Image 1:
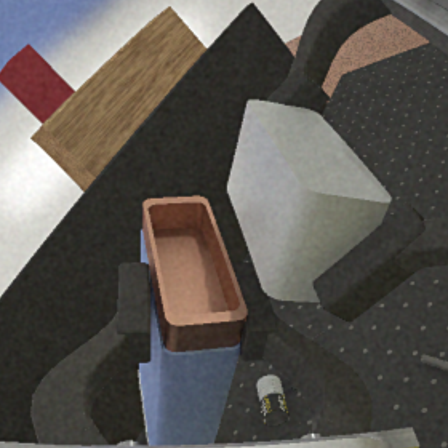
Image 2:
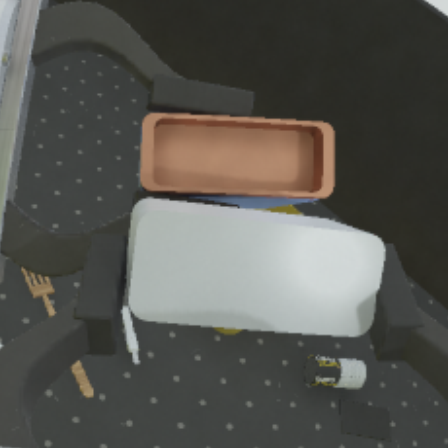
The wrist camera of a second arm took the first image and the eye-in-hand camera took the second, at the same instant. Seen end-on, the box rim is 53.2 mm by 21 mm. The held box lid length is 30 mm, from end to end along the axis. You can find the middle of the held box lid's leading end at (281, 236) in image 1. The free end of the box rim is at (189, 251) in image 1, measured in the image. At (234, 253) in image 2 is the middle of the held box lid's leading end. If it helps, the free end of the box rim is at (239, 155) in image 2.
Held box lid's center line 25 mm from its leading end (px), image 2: (257, 272)
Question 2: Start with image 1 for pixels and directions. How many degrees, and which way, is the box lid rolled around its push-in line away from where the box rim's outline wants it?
4° clockwise.
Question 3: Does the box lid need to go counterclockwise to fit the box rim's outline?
Yes
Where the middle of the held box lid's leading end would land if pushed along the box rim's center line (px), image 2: (232, 252)
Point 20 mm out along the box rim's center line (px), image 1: (195, 192)
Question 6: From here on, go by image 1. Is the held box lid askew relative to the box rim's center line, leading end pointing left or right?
Left
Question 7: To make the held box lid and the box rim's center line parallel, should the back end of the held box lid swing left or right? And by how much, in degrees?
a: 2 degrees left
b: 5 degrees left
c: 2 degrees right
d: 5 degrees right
b
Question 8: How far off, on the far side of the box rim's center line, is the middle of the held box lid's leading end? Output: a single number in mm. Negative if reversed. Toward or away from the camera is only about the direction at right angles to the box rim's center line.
8
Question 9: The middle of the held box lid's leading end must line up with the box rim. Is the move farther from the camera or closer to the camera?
Closer
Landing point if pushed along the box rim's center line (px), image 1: (278, 248)
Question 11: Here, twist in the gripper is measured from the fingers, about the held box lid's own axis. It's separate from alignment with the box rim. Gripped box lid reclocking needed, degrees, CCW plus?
+5°
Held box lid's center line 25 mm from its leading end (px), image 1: (306, 158)
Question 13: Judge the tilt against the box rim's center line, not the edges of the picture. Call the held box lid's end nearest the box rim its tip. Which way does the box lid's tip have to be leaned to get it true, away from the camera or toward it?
Away
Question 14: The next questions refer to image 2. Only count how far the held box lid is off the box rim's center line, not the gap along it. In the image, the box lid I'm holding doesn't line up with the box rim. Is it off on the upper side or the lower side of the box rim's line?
lower
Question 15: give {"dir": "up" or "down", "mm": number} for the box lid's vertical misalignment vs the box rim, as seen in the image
{"dir": "down", "mm": 26}
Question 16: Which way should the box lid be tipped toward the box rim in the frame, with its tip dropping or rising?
dropping
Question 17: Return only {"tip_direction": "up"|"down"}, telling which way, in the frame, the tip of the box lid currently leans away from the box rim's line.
{"tip_direction": "up"}
